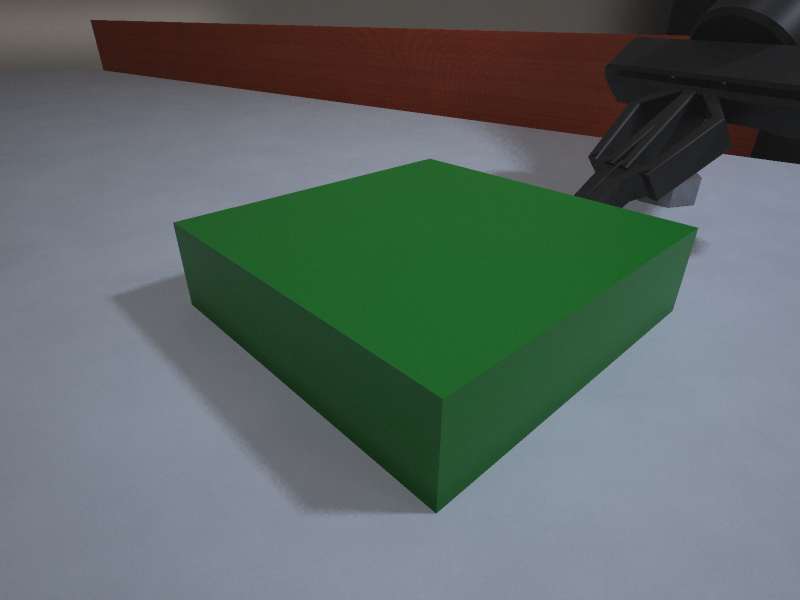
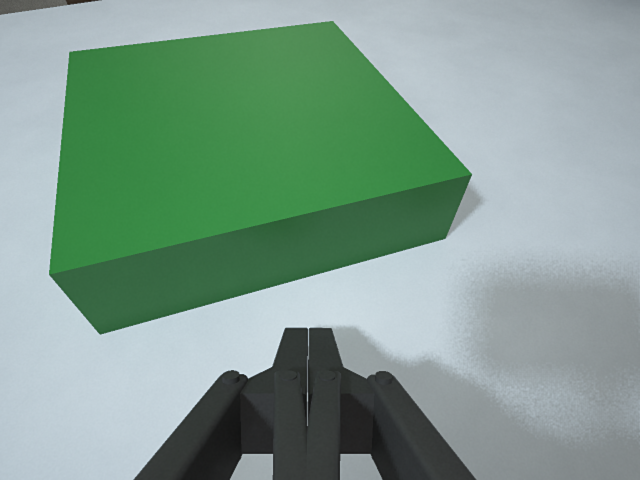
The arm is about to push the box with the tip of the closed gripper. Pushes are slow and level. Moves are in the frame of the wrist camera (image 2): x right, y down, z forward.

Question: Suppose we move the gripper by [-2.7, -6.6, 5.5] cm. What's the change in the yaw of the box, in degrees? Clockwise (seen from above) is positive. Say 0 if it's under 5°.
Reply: 0

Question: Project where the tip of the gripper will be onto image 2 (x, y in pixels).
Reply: [258, 188]

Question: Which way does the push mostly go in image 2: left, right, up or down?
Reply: up

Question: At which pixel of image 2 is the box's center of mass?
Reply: [245, 139]

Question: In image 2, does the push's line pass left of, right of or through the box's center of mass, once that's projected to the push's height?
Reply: Through it
